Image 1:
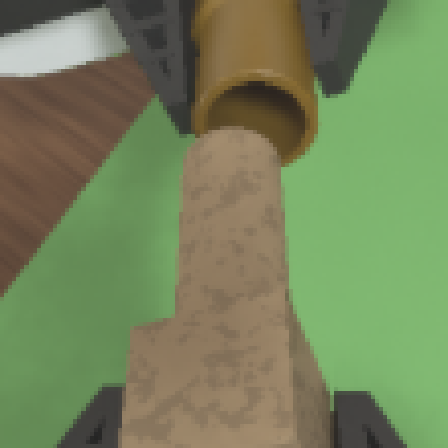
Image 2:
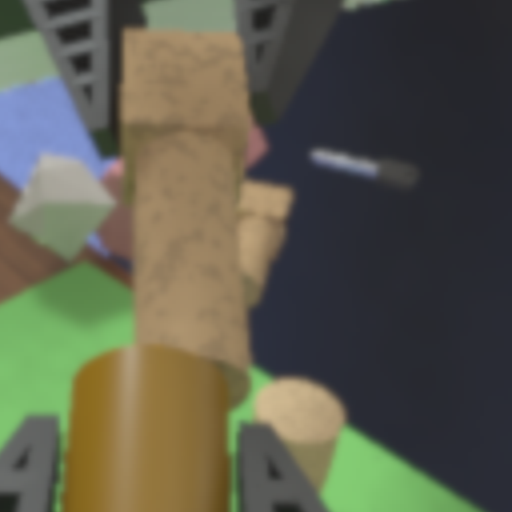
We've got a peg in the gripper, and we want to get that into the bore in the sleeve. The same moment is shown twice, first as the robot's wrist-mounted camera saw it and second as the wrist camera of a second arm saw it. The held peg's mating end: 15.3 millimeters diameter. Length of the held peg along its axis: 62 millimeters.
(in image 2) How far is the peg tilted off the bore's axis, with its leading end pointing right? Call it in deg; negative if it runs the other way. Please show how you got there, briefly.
Leading end at (192, 389)
50 mm back along its center line: (181, 121)
If it were straight, that would be at (192, 127)
The difference has a component of 10.6 px left
At about 6.07 px/mm, that's 10.6 / 6.07 = 1.7 mm
Its rear end leans asin(1.7 / 50) = 2° that way, so its leading end points right
So: +2
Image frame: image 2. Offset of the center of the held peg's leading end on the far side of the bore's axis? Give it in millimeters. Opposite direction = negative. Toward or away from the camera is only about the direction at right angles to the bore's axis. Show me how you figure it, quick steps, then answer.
Image 2: leading end at (192, 389), bore at (150, 389)
Image 1: leading end at (231, 168), bore at (255, 124)
Let g be the gap along the axis, d the offset away from image 2's camera, and s the offset to the right in image 2
s ≈ 5.4 mm
In image 2 it looks 0.1 mm out along the axis: 0.84 g - 0.55 d + 0.01 s = 0.1
In image 1 it looks 6.9 mm out along the axis: 0.59 g + 0.78 d + 0.24 s = 6.9
Solving: g = 3.2 mm, d = 4.8 mm
So: +4.8
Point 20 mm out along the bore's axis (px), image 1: (255, 208)
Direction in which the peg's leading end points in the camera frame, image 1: [-0.02, -0.49, 0.87]
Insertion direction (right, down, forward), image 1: [0.01, -0.52, 0.85]
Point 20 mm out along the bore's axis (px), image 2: (154, 263)
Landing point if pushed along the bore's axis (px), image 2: (192, 411)
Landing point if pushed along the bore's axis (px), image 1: (232, 156)
